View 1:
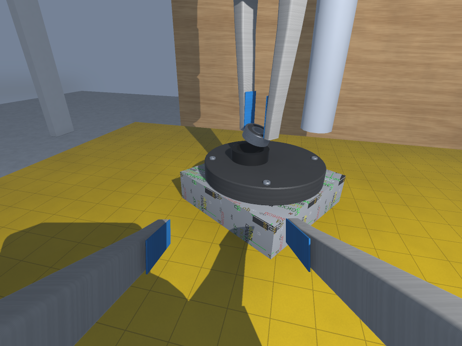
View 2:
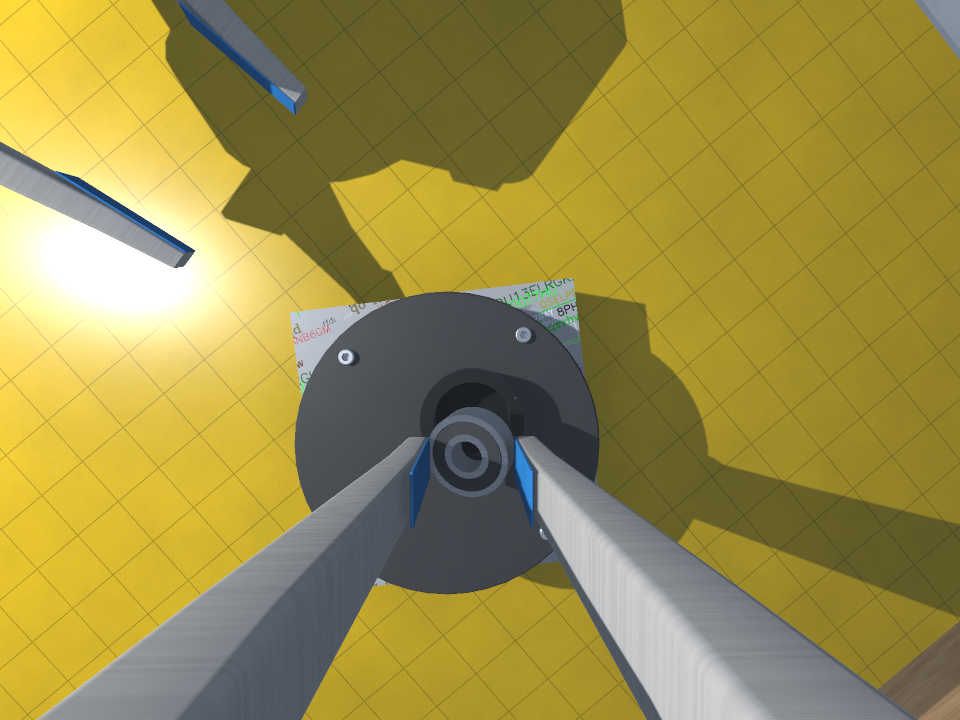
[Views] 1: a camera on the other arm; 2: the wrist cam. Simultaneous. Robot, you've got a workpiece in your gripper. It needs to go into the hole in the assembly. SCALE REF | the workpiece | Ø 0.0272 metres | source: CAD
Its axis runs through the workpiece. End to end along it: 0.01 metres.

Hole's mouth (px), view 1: [250, 147]
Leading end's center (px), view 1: [255, 139]
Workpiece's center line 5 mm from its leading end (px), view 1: [257, 134]
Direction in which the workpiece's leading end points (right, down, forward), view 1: [-0.31, 0.76, 0.57]
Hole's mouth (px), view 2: [472, 421]
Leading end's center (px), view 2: [475, 445]
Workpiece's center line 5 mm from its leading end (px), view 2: [471, 451]
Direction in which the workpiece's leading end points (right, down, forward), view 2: [0.30, -0.15, 0.94]
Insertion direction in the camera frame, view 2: [-0.02, -0.03, 1.00]
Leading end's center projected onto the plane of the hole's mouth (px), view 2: [475, 440]
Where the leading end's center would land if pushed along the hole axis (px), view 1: [254, 146]
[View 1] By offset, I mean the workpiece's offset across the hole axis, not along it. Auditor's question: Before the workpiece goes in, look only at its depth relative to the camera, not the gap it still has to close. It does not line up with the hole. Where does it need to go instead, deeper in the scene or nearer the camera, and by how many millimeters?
Nearer the camera, 5.6 mm
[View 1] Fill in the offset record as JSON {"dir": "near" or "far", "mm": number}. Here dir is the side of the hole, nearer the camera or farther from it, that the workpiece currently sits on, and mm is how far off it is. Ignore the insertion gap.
{"dir": "far", "mm": 5.6}
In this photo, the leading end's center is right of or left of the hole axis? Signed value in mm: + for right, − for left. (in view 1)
4.3
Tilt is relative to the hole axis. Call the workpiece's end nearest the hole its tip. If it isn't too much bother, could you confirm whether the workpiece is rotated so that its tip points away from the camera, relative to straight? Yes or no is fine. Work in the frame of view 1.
Yes
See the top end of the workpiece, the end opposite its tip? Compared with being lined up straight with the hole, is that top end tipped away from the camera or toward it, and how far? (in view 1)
Toward the camera, 9 degrees.
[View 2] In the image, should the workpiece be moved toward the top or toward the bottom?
Top
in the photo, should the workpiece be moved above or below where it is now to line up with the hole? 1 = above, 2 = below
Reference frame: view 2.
1
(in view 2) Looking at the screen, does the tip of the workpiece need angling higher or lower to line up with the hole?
Lower
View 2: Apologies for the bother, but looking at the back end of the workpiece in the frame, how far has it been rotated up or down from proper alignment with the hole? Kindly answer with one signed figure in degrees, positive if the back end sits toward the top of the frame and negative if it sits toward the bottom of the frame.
-7°
